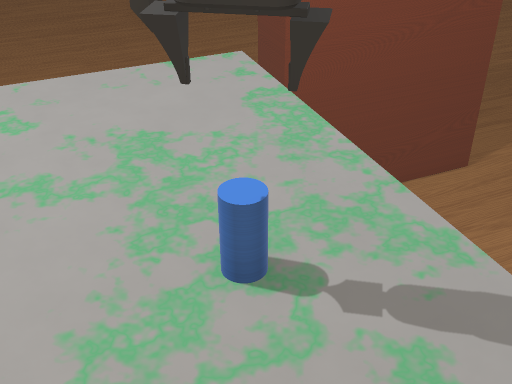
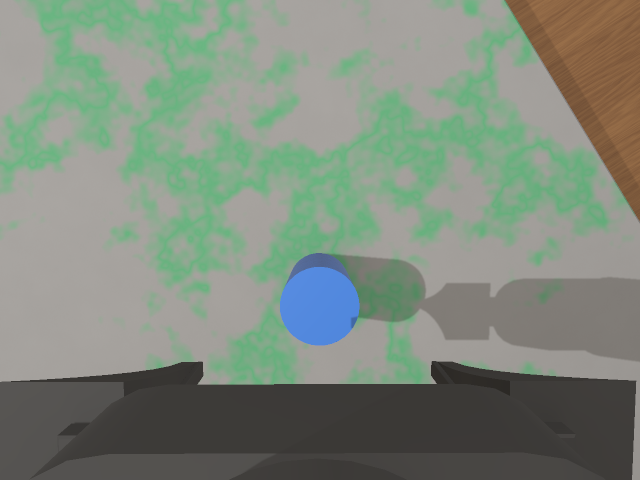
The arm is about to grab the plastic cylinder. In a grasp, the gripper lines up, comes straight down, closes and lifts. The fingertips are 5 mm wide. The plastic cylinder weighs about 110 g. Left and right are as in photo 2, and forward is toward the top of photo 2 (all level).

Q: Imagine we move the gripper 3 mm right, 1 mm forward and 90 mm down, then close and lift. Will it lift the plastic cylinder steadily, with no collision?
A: No.

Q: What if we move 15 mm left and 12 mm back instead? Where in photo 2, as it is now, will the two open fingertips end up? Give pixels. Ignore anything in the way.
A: [159, 404] and [386, 404]

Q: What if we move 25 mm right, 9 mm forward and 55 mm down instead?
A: [289, 306] and [456, 306]

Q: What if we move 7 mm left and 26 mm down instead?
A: [203, 346] and [397, 346]

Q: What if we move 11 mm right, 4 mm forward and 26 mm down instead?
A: [248, 335] and [442, 335]

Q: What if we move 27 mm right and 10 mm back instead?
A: [286, 399] and [512, 398]

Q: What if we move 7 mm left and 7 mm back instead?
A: [181, 389] and [408, 389]
